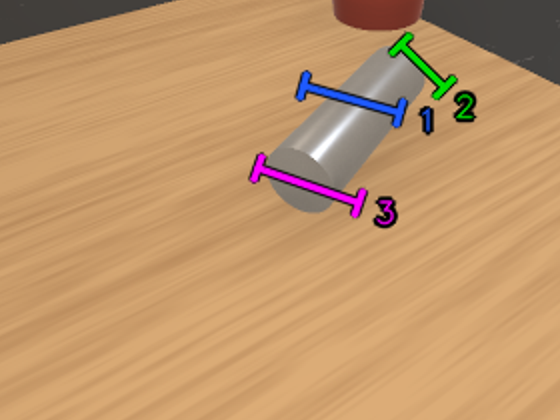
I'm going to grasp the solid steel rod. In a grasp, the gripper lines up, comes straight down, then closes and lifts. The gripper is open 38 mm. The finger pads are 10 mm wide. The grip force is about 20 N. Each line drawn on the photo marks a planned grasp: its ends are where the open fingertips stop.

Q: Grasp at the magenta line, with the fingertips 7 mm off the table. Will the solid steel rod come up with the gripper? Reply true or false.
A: true
